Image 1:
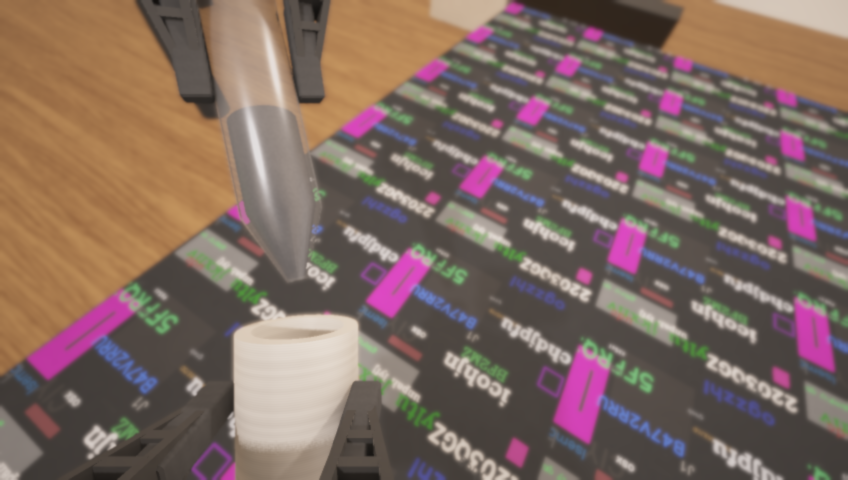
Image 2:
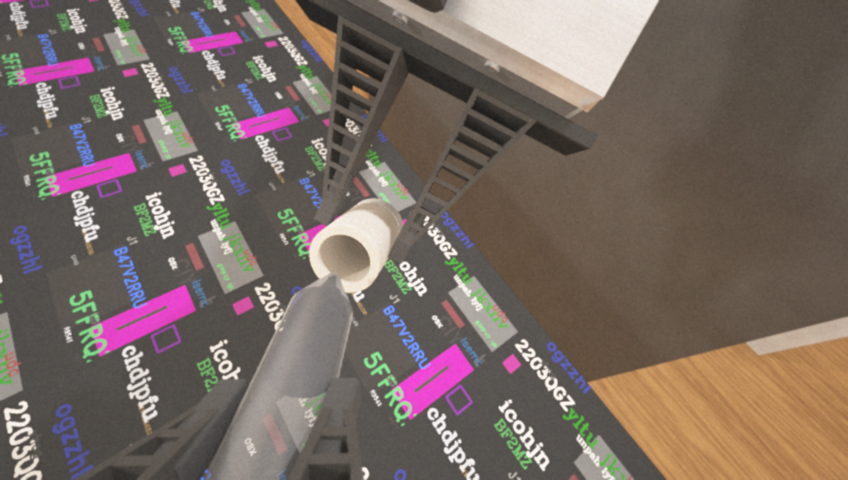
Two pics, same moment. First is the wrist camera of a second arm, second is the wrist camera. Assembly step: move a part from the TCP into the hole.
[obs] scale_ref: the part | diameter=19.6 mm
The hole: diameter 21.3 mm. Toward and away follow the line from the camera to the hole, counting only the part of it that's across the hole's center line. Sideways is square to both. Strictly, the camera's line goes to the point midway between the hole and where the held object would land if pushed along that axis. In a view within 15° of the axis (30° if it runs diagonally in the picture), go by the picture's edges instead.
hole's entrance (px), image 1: (299, 327)
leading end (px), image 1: (297, 280)
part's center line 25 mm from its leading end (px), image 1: (276, 184)
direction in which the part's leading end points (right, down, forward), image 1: [0.24, 0.97, -0.07]
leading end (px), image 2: (333, 278)
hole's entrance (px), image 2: (343, 260)
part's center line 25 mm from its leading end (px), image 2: (315, 328)
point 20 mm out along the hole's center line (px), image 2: (321, 284)
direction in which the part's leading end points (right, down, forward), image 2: [-0.02, -0.49, 0.87]
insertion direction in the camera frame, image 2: [0.16, -0.35, 0.92]
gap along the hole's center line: 11 mm
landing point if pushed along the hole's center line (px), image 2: (344, 265)
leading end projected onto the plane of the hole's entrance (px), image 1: (297, 325)

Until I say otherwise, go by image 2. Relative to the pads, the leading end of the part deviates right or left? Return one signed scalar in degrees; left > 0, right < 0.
1

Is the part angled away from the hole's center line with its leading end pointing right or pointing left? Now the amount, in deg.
14 deg left

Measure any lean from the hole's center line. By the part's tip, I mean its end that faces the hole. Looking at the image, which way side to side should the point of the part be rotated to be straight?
Right

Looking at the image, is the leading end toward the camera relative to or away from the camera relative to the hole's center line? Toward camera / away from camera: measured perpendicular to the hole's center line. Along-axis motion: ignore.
away

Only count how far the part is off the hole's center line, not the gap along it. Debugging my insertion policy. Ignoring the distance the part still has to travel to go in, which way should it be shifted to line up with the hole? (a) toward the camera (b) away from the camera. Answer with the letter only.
a
